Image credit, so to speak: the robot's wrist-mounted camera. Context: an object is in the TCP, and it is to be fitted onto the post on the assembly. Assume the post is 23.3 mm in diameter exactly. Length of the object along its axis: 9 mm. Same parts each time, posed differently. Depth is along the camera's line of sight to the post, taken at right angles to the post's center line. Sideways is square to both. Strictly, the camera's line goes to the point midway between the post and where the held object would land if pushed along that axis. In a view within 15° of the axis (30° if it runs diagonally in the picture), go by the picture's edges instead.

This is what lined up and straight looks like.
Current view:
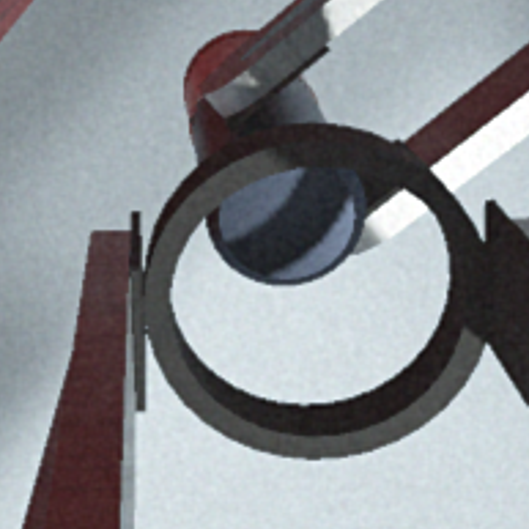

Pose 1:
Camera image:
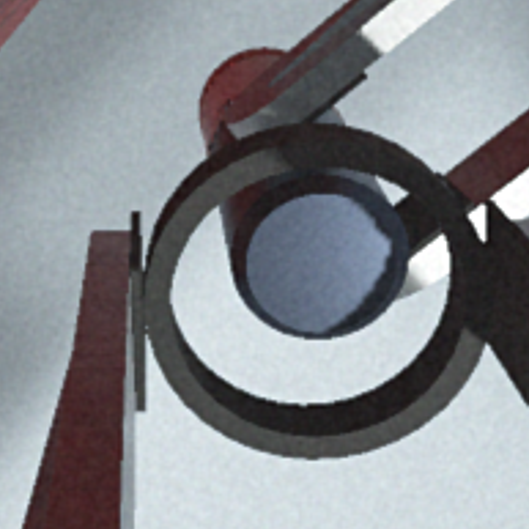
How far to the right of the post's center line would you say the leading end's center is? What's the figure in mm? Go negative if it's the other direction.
-2
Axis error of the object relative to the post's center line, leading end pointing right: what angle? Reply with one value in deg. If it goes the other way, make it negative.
0.0
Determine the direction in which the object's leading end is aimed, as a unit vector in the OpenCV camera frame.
[0.09, -0.26, 0.96]

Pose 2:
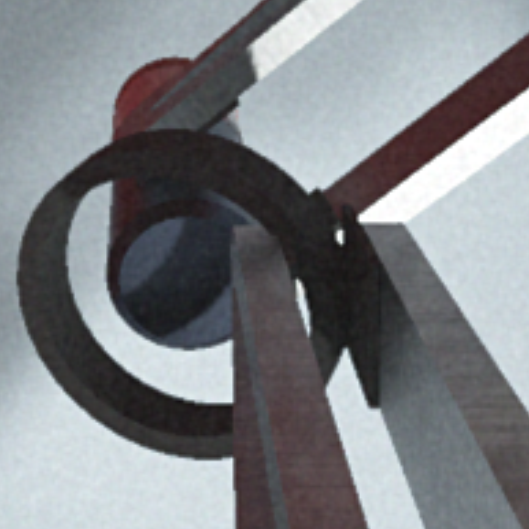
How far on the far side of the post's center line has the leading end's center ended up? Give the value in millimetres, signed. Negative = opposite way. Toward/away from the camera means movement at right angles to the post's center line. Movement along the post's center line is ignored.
-6
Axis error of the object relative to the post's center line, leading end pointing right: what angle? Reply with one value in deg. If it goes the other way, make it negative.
21.6
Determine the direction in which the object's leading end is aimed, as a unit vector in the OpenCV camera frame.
[0.44, -0.31, 0.84]

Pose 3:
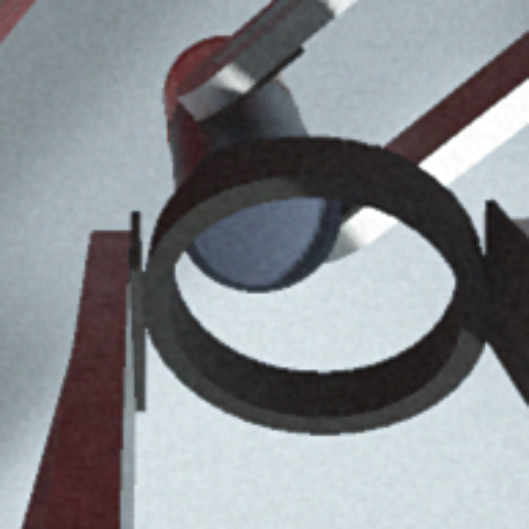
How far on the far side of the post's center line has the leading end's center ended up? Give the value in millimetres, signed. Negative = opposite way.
2
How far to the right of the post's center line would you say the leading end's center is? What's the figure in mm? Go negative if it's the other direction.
4
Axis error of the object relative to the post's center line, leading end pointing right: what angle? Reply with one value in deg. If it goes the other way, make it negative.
12.5
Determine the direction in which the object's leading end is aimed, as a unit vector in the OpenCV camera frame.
[0.20, -0.54, 0.82]

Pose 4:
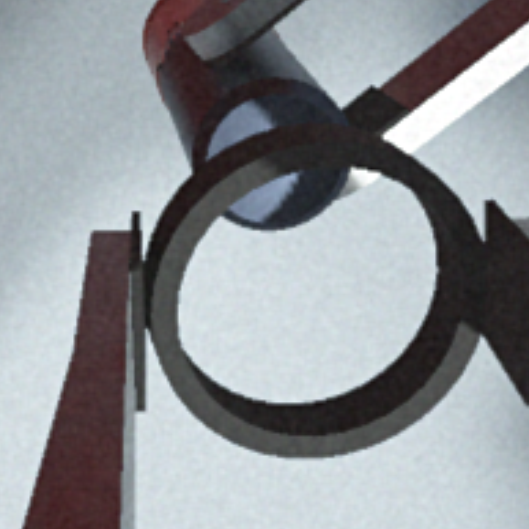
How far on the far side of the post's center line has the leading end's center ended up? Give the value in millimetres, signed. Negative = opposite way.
7
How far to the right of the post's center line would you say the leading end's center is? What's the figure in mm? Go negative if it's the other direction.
-4
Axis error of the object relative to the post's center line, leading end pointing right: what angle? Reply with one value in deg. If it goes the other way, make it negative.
-4.1
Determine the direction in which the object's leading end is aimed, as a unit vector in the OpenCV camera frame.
[-0.07, -0.27, 0.96]

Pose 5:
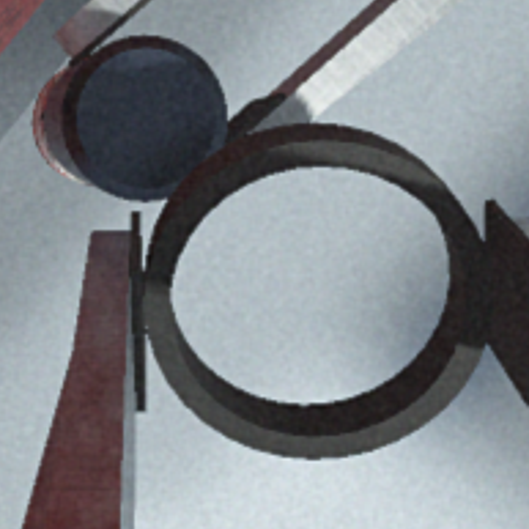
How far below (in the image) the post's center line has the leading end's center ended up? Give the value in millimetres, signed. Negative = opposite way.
20
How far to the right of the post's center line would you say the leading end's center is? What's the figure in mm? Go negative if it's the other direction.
18
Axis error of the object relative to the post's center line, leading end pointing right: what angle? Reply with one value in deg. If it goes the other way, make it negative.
7.3
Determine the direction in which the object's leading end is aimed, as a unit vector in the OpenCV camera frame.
[0.09, -0.26, 0.96]

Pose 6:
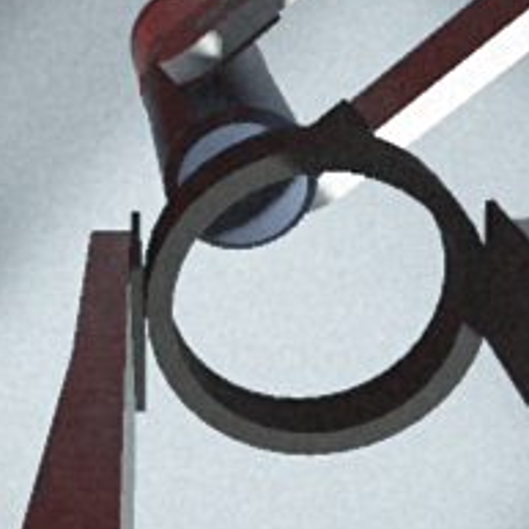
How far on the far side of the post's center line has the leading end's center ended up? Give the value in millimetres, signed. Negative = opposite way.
2
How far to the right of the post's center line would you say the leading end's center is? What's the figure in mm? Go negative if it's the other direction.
3
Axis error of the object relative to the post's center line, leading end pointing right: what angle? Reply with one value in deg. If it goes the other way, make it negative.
0.0
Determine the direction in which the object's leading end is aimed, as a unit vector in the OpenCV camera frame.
[0.02, -0.33, 0.94]

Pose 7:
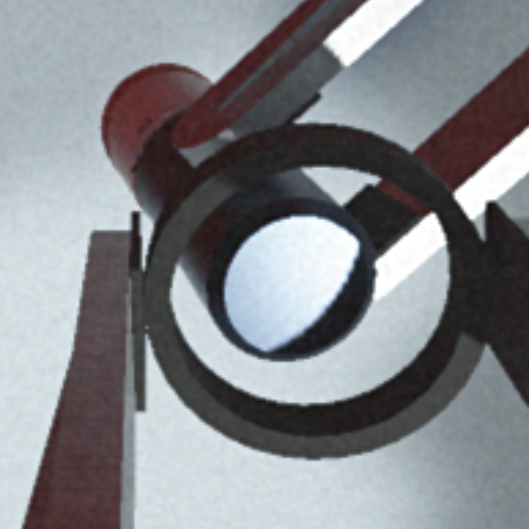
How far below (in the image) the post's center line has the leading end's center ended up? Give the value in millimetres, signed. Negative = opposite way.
-3
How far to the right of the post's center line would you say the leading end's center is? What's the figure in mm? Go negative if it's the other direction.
0
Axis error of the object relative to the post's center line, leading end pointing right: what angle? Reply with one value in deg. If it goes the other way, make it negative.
11.4
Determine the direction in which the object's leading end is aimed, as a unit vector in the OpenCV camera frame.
[0.09, -0.26, 0.96]
